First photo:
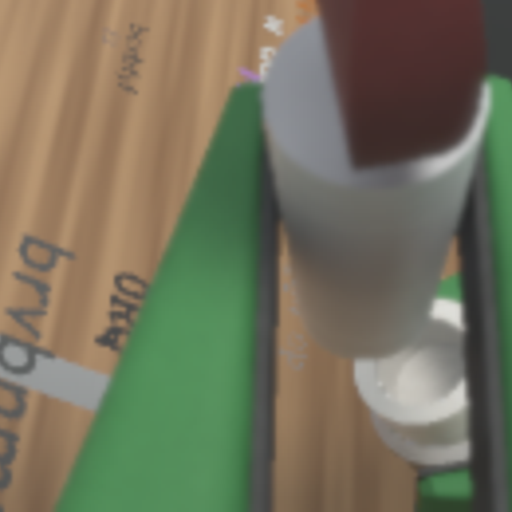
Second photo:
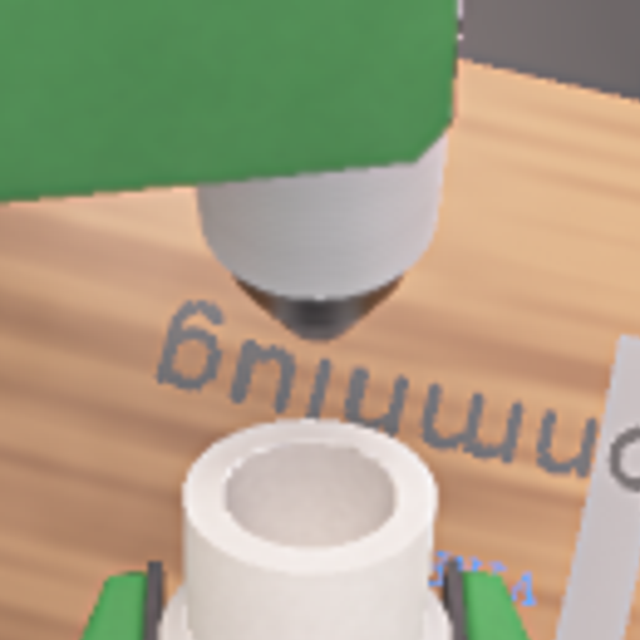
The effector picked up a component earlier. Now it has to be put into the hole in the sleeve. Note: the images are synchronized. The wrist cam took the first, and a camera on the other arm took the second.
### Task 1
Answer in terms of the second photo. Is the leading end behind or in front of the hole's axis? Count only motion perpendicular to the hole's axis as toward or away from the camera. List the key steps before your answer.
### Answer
The second photo: leading end at [319, 314], hole at [310, 491]
The first photo: leading end at [363, 334], hole at [421, 360]
Let g be the gap along the axis, d the offset away from the second photo's camera, and s the offset to the right in the second photo
s ≈ 0.2 mm
In the second photo it looks 8.8 mm out along the axis: 0.79 g + 0.62 d = 8.8
In the first photo it looks -2.5 mm across the axis (right is positive): -0.9 d + 0.43 s = -2.5
Solving: g = 8.9 mm, d = 2.9 mm
=> Behind
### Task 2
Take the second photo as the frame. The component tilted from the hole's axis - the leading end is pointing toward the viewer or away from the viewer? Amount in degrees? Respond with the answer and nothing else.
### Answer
Away, 18°
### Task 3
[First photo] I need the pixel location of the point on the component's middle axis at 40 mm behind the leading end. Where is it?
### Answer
[375, 94]
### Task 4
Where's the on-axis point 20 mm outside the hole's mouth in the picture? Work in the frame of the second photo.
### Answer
[318, 138]
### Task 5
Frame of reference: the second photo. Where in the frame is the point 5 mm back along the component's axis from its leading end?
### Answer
[318, 246]
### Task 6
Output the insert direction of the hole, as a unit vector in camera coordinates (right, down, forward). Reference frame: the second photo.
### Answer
[0.02, 0.93, 0.36]
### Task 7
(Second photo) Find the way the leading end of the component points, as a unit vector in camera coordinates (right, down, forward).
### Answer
[0.07, 0.78, 0.62]
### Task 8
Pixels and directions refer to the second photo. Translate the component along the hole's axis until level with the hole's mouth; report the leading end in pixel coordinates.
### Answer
[315, 458]
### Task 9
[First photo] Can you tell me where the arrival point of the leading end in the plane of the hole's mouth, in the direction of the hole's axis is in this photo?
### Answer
[391, 365]
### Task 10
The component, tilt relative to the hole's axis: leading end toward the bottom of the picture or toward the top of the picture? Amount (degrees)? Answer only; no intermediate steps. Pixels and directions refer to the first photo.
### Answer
0°
